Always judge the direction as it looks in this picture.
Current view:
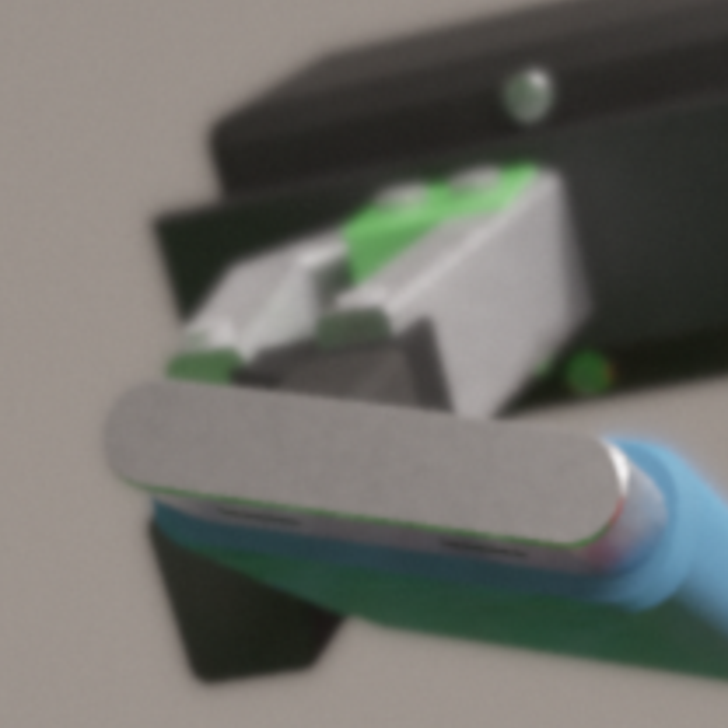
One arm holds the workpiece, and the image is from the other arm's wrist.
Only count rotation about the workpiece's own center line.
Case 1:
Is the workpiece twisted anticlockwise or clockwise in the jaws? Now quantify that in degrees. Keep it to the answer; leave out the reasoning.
Clockwise, 16 degrees
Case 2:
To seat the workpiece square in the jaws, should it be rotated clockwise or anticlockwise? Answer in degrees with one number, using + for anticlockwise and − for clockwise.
16
